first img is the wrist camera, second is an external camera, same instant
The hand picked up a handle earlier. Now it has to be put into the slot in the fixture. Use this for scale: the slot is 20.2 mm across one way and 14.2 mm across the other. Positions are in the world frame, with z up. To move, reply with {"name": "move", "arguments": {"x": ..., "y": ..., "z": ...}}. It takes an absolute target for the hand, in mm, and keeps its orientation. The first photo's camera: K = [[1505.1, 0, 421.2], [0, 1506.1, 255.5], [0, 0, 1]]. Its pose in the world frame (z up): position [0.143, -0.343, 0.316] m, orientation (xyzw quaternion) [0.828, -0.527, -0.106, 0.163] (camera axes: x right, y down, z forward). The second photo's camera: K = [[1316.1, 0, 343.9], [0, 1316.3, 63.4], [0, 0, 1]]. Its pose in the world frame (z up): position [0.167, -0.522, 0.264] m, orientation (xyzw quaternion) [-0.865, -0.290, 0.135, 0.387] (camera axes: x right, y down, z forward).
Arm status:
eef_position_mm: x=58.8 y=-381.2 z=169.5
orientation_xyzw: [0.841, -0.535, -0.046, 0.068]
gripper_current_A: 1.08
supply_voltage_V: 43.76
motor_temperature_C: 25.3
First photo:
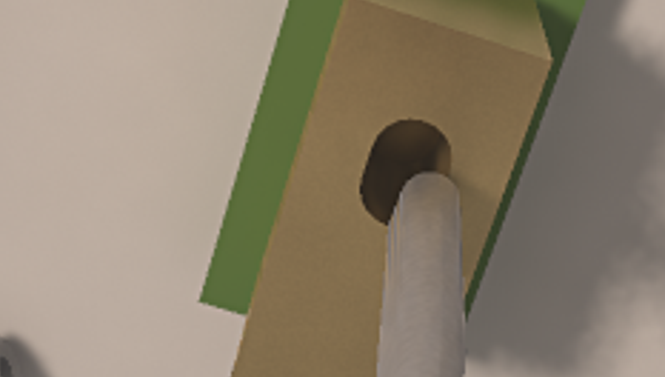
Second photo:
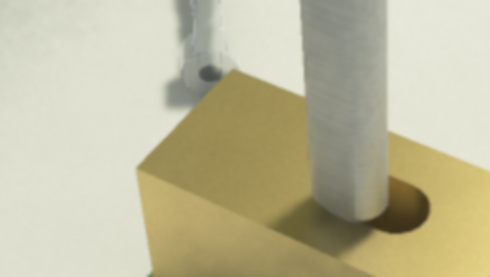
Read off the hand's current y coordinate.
-381.2

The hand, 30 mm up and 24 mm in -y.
{"name": "move", "arguments": {"x": 58.8, "y": -405.2, "z": 199.5}}
